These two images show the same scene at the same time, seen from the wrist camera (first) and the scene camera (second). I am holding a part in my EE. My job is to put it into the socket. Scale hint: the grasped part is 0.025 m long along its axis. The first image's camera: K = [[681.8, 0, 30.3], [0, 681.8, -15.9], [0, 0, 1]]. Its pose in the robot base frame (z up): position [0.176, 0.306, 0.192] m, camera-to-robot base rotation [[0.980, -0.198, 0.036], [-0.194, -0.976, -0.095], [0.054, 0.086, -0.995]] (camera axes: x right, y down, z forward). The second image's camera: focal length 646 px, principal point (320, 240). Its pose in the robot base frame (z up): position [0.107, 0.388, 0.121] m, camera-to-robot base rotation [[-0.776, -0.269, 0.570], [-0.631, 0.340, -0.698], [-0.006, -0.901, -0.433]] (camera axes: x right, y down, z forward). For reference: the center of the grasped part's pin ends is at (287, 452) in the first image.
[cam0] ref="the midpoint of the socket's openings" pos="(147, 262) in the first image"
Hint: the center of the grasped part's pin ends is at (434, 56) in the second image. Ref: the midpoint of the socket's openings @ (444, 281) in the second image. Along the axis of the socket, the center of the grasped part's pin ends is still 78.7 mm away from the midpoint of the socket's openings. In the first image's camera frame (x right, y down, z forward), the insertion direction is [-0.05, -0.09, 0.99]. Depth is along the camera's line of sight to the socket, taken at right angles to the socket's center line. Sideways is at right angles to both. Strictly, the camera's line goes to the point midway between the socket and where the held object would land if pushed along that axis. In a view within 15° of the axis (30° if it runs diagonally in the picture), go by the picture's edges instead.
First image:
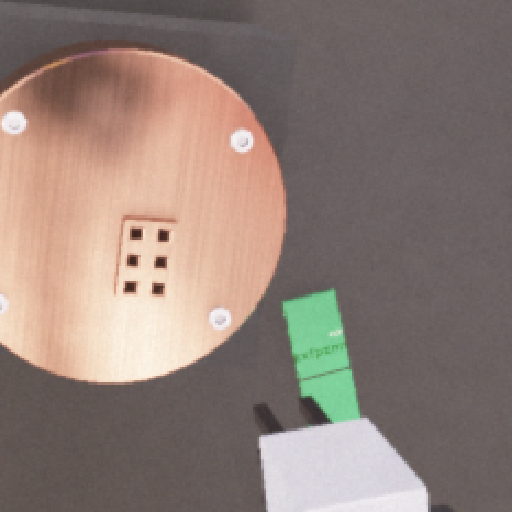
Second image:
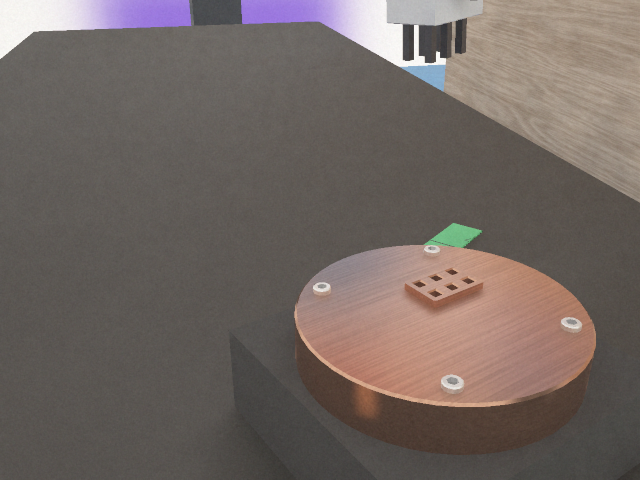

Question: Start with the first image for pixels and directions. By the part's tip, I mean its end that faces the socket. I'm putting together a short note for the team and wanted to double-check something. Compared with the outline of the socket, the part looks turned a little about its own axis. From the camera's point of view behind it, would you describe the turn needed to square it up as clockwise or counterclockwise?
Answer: Clockwise
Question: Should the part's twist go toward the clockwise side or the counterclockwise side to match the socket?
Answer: clockwise
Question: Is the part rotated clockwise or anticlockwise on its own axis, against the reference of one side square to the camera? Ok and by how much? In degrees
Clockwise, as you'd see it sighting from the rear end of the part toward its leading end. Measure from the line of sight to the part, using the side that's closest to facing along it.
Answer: clockwise, 25°
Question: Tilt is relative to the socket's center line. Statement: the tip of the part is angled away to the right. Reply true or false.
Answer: false
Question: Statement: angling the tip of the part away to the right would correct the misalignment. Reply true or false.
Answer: true
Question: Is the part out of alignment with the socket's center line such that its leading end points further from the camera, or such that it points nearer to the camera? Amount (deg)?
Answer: further, 2°
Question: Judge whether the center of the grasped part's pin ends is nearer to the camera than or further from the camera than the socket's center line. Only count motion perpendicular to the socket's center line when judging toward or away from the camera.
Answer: nearer
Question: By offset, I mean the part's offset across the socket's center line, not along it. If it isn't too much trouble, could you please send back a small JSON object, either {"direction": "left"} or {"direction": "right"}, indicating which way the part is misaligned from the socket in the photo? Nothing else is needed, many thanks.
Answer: {"direction": "right"}
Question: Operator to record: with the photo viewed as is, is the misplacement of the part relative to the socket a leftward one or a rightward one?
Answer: Rightward
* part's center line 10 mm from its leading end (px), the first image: (317, 498)
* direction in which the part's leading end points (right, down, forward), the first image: [-0.08, -0.04, 1.00]
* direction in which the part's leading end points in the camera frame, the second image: [0.06, 0.90, 0.44]
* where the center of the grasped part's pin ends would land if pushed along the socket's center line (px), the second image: (419, 281)
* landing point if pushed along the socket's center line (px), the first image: (169, 239)
